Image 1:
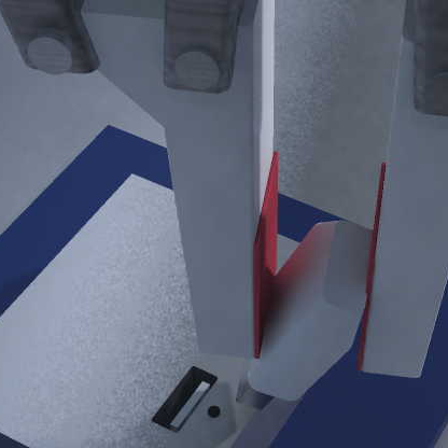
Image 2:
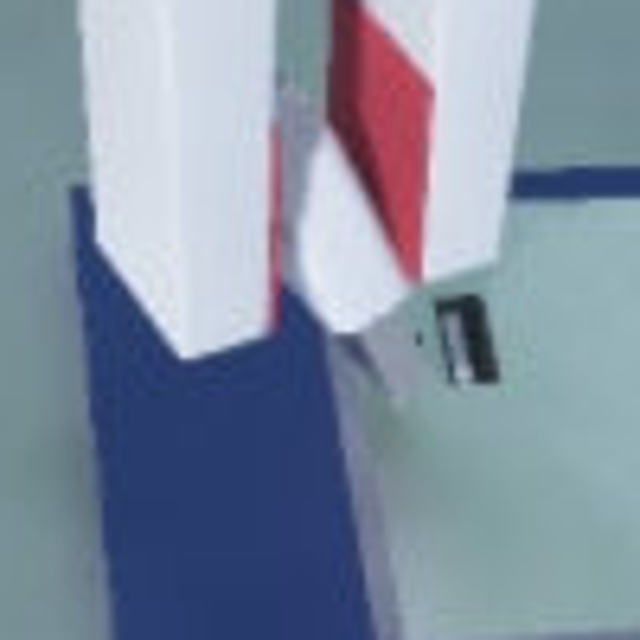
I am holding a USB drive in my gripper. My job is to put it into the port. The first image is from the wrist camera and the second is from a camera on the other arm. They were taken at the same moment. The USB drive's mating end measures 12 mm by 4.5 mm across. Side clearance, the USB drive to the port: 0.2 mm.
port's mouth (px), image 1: (185,398)
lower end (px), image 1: (255,371)
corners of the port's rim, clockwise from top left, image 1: (192,365), (219,377), (177,433), (150,420)
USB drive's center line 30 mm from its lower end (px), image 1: (329,289)
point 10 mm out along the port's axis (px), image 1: (181,359)
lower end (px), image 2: (387,362)
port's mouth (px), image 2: (466,339)
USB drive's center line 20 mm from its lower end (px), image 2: (304,209)
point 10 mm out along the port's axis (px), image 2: (473,261)
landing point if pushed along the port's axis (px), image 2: (385,396)
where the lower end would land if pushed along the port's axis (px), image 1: (255,388)
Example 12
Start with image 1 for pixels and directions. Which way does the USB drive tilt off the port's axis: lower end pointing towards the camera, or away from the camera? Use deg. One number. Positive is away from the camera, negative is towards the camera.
16
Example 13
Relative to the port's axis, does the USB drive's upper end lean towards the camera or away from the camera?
towards
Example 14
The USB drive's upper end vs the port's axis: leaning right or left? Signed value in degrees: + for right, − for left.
18
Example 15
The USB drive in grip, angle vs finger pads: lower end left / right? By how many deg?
left, 21°
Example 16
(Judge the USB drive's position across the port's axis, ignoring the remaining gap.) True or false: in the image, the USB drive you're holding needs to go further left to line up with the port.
True
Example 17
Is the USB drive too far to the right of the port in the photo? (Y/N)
Y
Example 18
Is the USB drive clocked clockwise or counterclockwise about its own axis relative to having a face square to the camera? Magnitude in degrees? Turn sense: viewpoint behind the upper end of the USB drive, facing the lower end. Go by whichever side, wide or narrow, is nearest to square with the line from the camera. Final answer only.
counterclockwise, 27°
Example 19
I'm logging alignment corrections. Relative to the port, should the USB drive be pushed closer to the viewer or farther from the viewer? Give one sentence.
It should be pushed closer to the viewer.
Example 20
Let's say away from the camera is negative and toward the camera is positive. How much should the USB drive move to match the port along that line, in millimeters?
+1 mm
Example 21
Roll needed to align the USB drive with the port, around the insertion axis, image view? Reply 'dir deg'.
cw 21
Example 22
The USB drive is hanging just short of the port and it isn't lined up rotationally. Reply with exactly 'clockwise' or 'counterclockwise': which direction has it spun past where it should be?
counterclockwise
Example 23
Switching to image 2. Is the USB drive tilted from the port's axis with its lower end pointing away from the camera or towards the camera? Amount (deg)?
away, 2°
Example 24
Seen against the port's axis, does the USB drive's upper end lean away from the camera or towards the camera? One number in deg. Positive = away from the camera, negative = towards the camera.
-2
